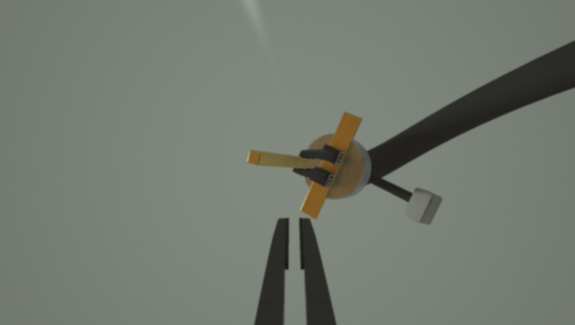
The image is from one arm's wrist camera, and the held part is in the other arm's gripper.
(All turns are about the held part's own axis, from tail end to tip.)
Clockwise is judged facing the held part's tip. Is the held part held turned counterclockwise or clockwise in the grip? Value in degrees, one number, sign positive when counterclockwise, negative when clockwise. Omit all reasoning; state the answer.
+10

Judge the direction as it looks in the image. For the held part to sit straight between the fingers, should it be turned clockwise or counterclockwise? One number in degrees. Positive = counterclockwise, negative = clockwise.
-10
